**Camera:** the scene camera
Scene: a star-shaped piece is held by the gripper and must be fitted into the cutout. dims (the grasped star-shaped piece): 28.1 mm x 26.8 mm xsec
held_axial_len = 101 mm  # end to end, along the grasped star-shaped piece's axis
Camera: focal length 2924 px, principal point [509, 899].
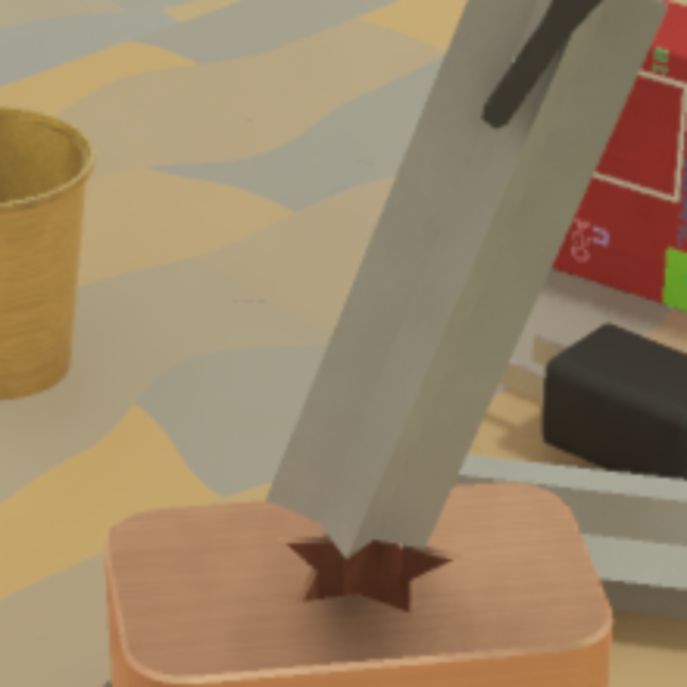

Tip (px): [345, 510]
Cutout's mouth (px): [366, 563]
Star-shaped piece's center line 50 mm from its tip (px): [453, 255]
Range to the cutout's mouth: 49.3 cm
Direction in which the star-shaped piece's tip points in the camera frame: [-0.37, 0.72, 0.58]
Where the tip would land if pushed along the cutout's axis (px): [345, 543]
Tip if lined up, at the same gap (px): [366, 529]

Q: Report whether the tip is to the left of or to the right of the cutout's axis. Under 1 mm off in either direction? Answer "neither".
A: Left

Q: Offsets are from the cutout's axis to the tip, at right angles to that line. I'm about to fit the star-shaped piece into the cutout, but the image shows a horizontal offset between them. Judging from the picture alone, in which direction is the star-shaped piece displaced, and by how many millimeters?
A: Left, 3.6 mm.

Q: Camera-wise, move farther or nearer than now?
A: Nearer

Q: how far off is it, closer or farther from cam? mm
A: farther, 5.7 mm

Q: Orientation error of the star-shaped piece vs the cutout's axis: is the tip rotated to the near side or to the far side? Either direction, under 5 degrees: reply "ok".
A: ok

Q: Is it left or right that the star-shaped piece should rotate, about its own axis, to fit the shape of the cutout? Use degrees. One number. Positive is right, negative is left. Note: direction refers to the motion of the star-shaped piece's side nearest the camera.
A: 27
